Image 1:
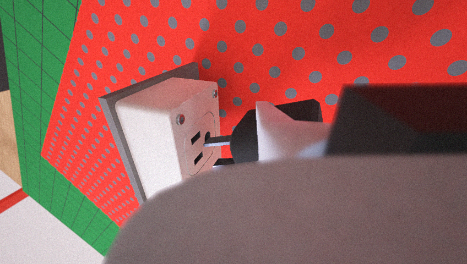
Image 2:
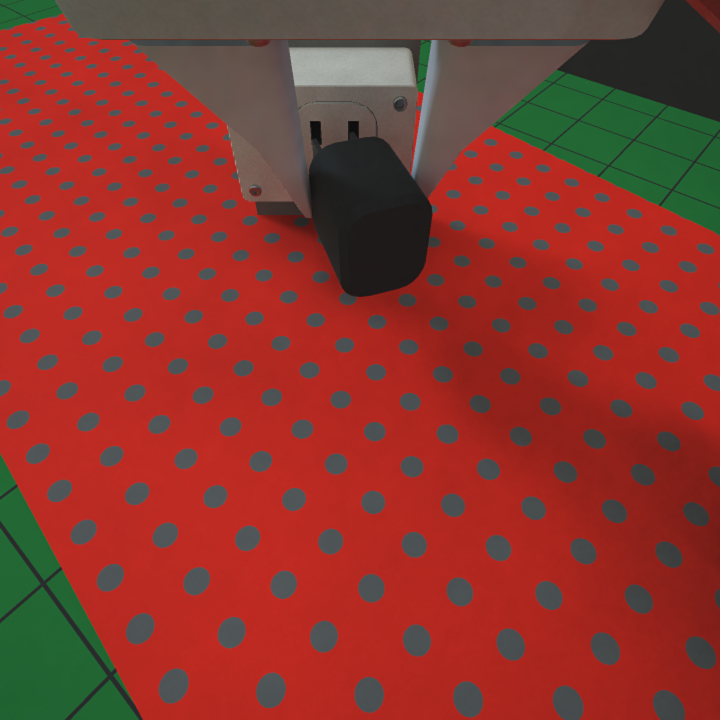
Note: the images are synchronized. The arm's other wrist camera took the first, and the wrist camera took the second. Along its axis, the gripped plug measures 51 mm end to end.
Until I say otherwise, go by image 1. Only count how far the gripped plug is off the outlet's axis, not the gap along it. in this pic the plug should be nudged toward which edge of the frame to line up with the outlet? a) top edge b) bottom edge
a
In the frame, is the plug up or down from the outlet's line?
It's down from the line in the frame.
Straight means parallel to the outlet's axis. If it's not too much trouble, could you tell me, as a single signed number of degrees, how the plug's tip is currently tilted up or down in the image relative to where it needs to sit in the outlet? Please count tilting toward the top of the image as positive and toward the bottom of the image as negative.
-15°
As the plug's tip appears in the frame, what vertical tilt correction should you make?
Tip tilted up
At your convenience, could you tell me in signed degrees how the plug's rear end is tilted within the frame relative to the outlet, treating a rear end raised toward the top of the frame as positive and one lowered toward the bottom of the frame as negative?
+15°
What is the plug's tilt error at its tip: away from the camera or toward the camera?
The tip is off by 12° away from the camera.
